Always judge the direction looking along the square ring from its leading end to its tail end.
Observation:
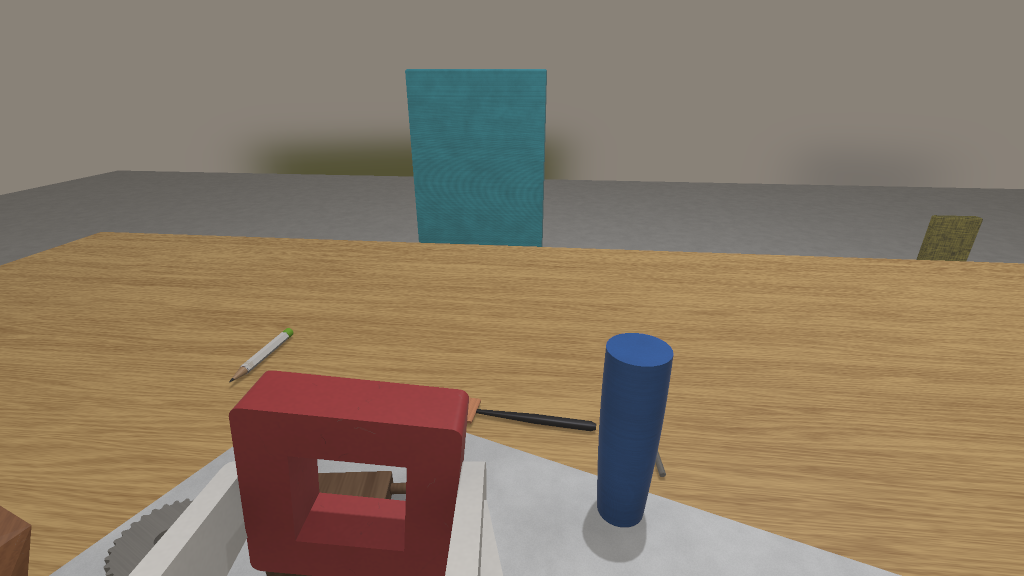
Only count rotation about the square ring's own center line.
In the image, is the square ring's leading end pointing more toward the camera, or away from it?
Away

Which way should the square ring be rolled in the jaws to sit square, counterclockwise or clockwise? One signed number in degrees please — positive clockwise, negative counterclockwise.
+6.2
